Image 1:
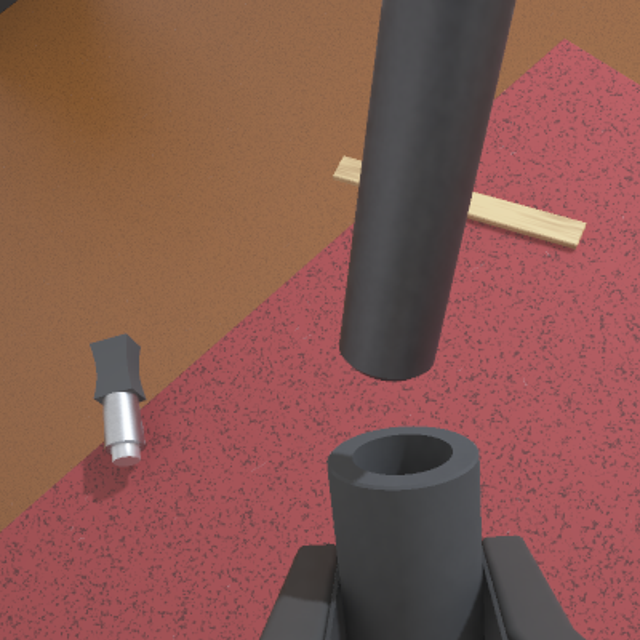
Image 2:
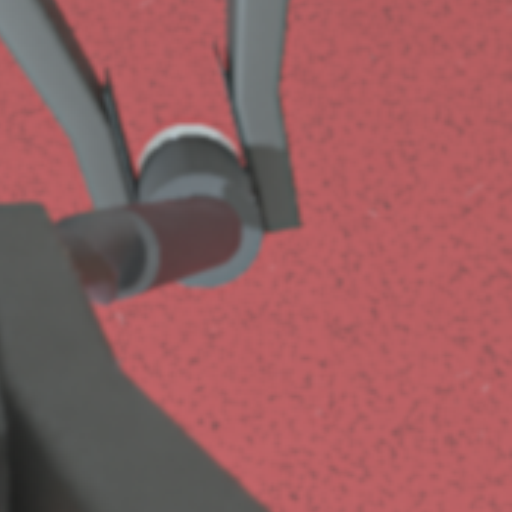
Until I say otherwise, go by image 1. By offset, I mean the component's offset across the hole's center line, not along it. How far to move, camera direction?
5 mm away from the camera.
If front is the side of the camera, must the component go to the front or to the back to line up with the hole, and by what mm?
To the back, 5 mm.
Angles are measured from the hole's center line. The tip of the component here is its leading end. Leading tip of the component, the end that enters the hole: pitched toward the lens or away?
Away
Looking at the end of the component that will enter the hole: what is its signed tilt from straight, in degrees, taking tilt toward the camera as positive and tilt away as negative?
-17.3°
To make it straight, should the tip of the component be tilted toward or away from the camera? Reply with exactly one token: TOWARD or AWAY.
TOWARD
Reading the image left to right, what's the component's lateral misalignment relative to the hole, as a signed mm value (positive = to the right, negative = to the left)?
-1 mm
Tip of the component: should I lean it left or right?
Right.
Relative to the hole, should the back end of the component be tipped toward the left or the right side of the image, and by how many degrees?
Toward the left side, 12.2 degrees
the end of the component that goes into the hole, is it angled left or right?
left
